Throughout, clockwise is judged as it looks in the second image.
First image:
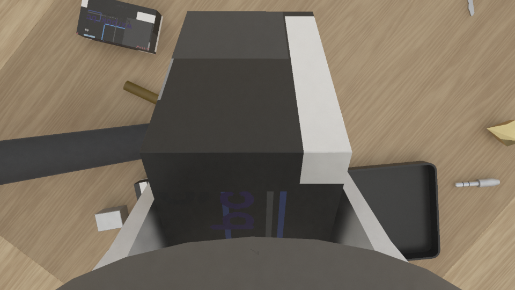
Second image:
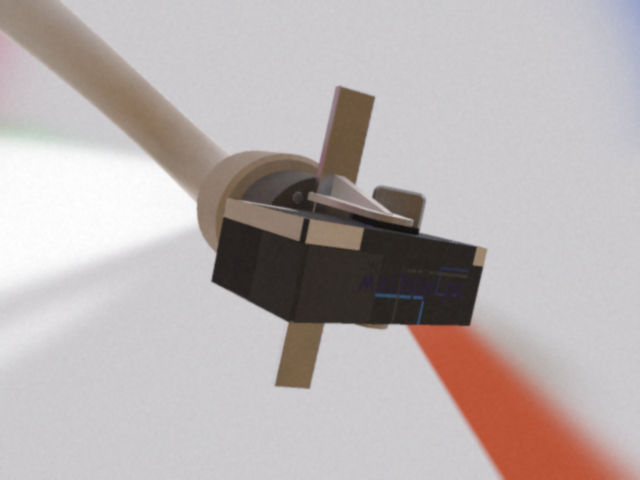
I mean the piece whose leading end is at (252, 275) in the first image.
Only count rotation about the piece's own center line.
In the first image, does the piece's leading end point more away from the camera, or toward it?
Away
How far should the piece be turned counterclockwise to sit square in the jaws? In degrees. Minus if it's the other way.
-1
